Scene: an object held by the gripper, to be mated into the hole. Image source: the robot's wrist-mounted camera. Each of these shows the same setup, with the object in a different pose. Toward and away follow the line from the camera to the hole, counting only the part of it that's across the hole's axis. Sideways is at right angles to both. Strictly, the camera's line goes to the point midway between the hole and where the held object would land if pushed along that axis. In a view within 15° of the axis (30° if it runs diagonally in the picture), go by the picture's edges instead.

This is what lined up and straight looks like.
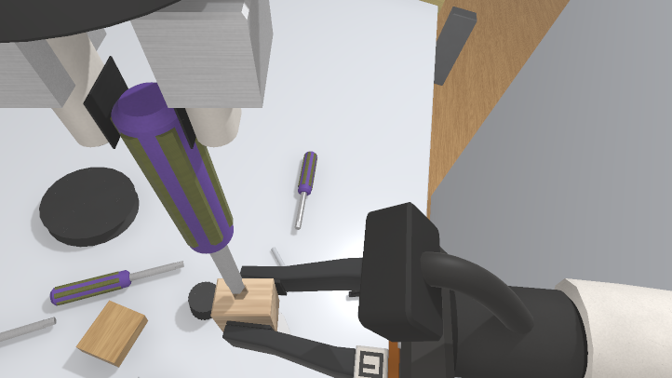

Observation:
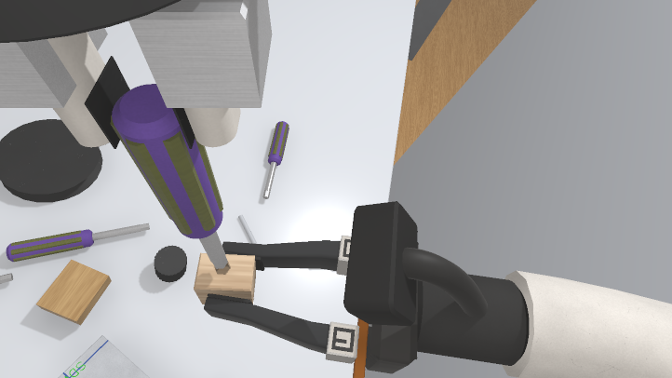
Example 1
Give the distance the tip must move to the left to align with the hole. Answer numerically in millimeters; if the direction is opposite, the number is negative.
0
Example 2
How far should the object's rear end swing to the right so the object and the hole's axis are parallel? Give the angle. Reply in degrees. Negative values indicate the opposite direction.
3
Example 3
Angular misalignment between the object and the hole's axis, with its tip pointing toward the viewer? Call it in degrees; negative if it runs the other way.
0
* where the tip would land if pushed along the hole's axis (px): [221, 267]
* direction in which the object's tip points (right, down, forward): [-0.09, 0.51, 0.85]

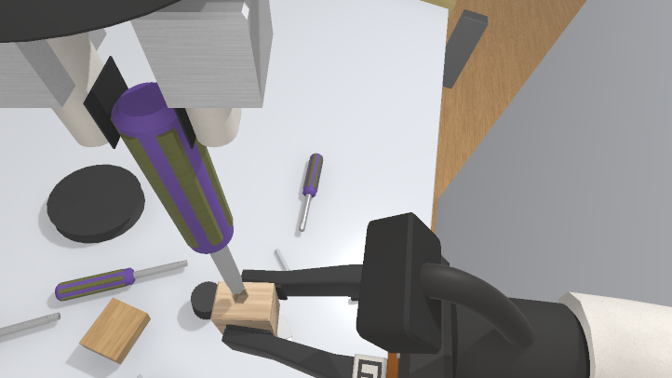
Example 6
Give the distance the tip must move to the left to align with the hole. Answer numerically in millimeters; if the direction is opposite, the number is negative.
1
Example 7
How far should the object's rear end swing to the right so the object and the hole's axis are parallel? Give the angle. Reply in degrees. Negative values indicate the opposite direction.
0
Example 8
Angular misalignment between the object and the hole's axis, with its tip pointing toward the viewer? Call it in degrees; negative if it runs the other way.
0
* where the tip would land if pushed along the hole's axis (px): [239, 293]
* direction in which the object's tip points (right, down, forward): [0.00, 0.61, 0.79]

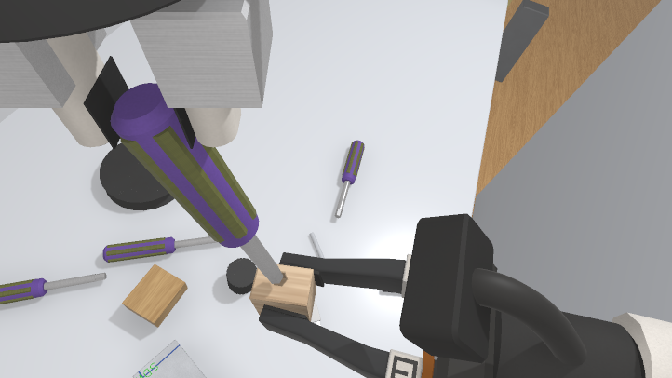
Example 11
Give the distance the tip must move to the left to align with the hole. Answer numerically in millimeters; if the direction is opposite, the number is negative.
-1
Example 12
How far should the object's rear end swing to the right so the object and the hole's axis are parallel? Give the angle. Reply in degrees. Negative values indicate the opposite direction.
8
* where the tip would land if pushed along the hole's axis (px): [277, 281]
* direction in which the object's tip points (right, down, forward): [0.17, 0.57, 0.81]

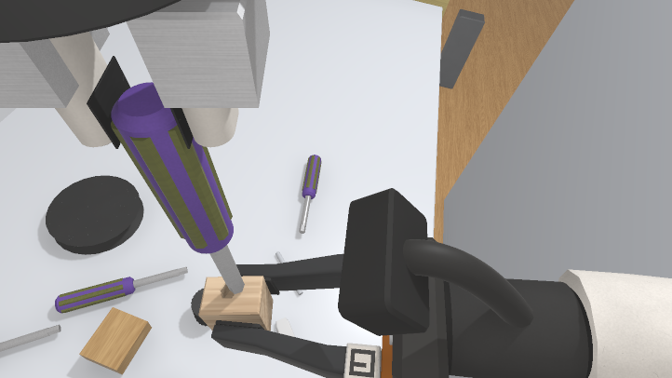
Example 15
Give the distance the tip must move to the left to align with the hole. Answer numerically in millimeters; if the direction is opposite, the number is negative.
5
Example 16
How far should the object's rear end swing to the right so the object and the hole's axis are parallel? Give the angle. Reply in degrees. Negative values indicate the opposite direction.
-1
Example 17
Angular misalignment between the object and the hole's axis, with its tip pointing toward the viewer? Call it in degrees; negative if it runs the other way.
-3
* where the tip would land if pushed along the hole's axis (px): [237, 288]
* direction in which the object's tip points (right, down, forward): [0.00, 0.61, 0.79]

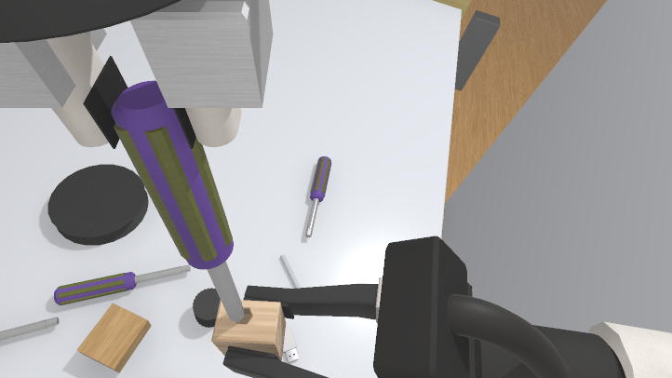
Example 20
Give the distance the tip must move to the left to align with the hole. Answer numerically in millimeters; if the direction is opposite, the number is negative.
-2
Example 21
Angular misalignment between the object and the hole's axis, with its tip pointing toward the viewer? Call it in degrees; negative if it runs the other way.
7
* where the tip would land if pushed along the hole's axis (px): [237, 315]
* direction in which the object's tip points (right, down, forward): [0.02, 0.70, 0.71]

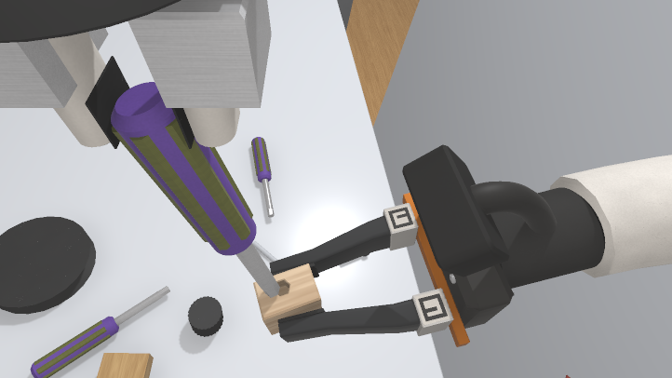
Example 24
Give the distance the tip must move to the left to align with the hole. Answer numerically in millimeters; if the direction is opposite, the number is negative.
-5
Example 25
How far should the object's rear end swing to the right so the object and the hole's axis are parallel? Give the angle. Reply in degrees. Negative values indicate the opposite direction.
6
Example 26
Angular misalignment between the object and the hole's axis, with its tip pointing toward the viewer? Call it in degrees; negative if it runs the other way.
8
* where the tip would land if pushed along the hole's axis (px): [273, 290]
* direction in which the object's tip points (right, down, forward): [0.16, 0.62, 0.77]

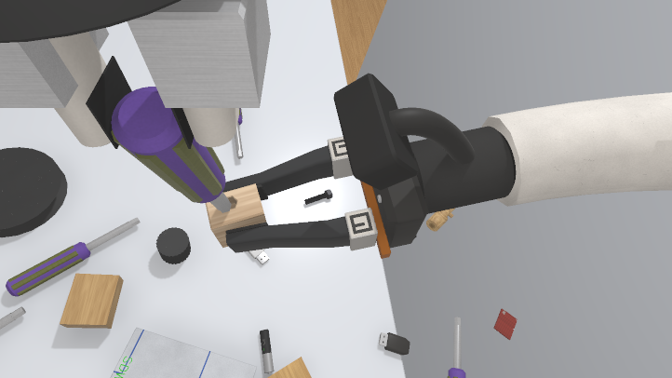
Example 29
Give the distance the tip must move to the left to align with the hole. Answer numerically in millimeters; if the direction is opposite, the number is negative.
-4
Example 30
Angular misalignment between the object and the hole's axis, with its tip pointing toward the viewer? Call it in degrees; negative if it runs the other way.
-12
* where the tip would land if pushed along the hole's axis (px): [224, 207]
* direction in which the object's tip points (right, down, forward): [-0.10, 0.26, 0.96]
